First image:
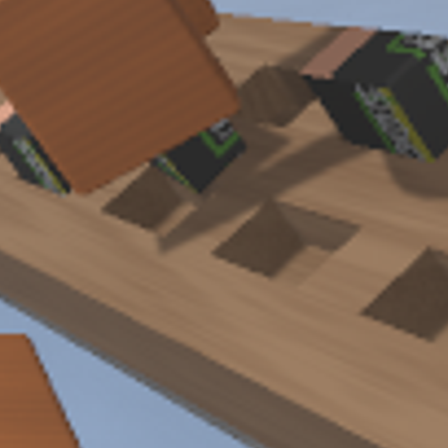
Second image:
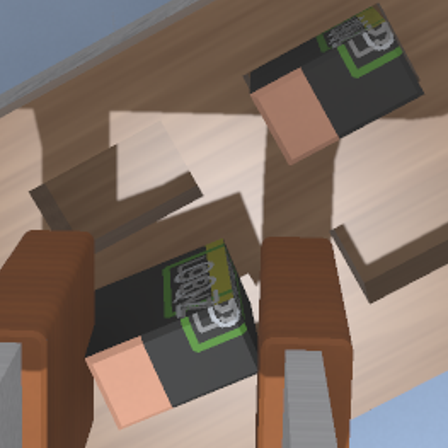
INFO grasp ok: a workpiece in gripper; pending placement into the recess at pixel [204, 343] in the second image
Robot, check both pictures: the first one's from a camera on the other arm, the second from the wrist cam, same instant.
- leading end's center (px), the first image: (195, 155)
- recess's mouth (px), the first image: (158, 197)
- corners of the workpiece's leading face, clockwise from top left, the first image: (149, 159), (190, 120), (244, 150), (200, 192)
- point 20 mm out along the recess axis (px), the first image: (89, 100)
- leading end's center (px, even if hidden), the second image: (172, 294)
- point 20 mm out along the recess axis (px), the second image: (196, 408)
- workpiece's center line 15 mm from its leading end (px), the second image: (174, 343)
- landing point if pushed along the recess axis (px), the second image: (172, 291)
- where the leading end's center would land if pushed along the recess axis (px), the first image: (199, 160)
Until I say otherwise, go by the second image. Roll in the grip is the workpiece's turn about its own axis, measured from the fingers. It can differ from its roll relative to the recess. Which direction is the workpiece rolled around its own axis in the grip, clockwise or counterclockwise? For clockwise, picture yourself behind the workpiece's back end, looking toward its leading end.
counterclockwise
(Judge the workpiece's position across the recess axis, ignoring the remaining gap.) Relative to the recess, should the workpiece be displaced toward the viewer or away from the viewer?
Away from the viewer
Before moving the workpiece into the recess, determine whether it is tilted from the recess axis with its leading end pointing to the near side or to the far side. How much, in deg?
2 deg to the near side
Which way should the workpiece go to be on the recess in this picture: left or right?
right
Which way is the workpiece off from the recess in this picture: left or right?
left
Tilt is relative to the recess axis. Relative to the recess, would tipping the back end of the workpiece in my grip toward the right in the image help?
No
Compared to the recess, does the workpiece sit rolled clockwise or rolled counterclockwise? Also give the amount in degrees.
7 deg clockwise
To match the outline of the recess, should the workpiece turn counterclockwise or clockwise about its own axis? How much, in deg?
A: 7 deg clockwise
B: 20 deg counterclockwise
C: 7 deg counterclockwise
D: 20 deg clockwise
C
